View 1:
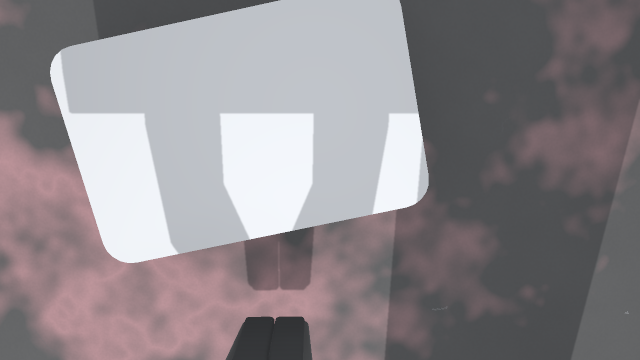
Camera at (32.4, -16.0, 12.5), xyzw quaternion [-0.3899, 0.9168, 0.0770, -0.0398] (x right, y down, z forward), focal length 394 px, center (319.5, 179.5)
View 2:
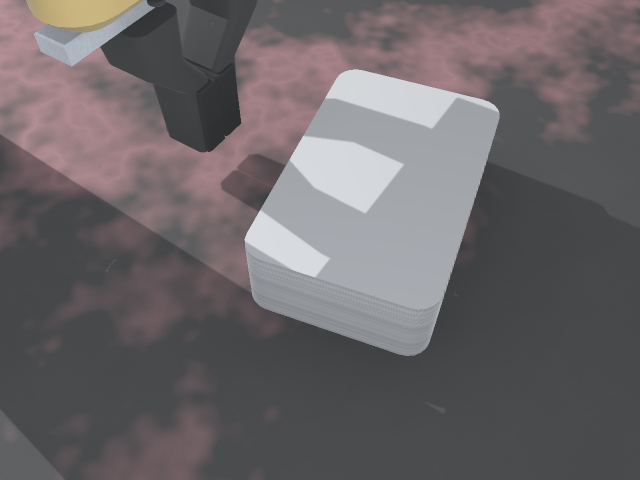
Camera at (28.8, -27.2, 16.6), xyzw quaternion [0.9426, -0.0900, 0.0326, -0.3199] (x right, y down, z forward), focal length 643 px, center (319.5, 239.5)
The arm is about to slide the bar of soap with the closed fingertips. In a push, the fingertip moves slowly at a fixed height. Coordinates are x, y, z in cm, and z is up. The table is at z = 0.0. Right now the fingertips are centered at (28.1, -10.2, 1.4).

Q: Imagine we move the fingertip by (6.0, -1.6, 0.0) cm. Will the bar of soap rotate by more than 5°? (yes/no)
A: yes

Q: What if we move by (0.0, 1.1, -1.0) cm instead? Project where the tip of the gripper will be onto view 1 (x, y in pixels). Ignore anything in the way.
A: (256, 347)
